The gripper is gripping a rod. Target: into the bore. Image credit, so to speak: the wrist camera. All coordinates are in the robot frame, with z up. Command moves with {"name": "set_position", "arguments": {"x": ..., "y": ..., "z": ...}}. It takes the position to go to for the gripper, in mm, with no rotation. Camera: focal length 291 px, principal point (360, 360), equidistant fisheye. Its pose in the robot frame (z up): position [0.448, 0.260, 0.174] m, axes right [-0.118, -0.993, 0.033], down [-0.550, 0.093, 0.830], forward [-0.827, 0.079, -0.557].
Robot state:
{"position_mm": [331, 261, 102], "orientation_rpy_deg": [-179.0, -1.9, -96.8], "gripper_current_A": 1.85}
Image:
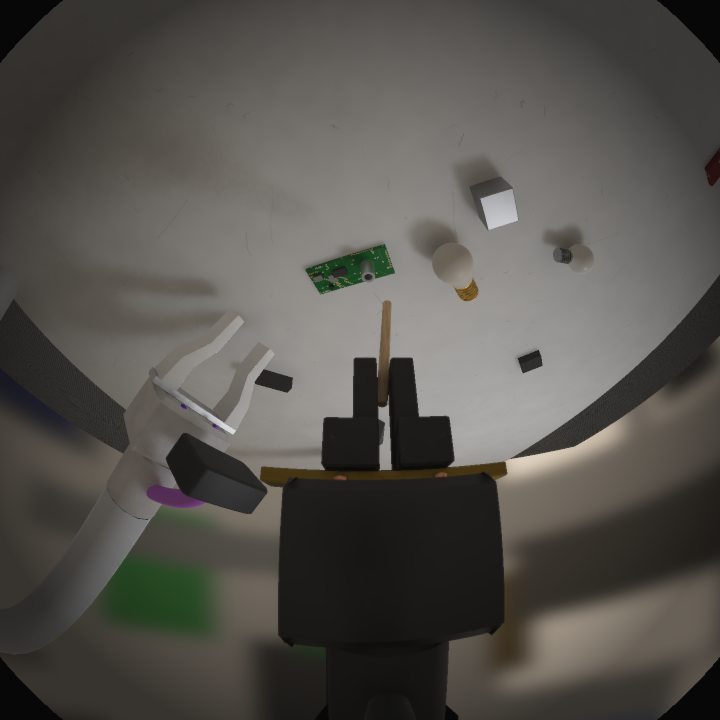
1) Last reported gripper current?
1.85 A
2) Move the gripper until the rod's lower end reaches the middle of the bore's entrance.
{"name": "set_position", "arguments": {"x": 324, "y": 271, "z": 68}}
